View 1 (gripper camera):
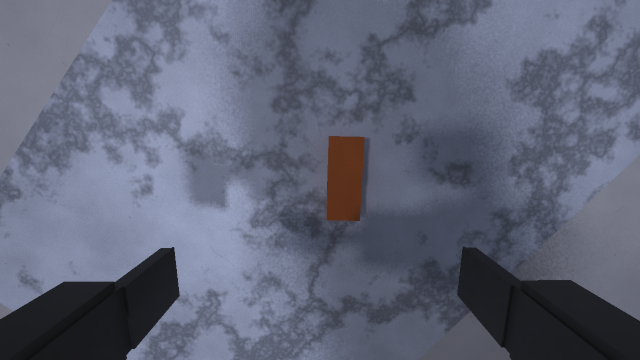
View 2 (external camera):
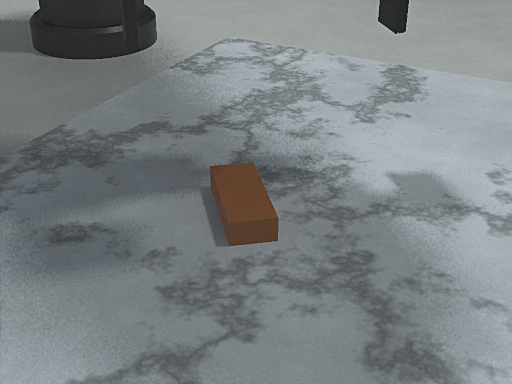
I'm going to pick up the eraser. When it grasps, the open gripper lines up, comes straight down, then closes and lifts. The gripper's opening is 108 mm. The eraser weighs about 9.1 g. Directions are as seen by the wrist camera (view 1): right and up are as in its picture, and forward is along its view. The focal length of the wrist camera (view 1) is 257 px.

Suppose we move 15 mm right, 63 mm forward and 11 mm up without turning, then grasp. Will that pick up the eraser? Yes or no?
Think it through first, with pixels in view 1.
Open fingertips: [257, 219] and [429, 218]
Their height above the table: 7 mm
Way in: clear.
The fingers overlap it by 4 mm from their tips.
Width at the pads: 20 mm
Once gripped, the pads press on it head-on.
Weight: about 9.1 g
Center of mass: [344, 178], 21 mm horizontally from the middle of where it's gripped
The pads can hold that.
Answer: Yes

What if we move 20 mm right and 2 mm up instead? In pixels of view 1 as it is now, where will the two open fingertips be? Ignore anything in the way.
[230, 265] and [512, 265]

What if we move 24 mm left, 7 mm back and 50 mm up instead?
[99, 139] and [403, 139]

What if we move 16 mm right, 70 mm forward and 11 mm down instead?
[261, 250] and [426, 250]

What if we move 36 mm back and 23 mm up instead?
[93, 228] and [541, 227]
